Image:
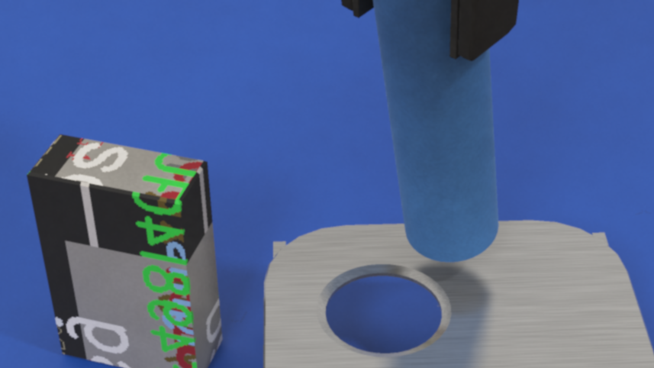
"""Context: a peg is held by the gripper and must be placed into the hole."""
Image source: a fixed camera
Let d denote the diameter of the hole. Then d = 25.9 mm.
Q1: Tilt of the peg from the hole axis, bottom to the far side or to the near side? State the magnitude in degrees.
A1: 11° to the far side
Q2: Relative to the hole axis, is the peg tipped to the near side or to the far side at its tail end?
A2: near side
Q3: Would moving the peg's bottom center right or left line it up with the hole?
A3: left
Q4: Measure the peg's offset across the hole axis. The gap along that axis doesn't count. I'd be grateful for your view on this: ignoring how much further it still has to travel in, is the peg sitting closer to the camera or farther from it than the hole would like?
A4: farther
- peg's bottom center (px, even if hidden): (452, 231)
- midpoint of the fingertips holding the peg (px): (427, 20)
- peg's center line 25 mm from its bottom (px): (445, 156)
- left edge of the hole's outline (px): (325, 305)
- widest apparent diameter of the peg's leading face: 75 px
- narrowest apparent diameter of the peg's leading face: 57 px
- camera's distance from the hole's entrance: 28.0 cm
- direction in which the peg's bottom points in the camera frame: [0.12, 0.64, 0.76]
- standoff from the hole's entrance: 7.9 mm
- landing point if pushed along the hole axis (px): (450, 257)
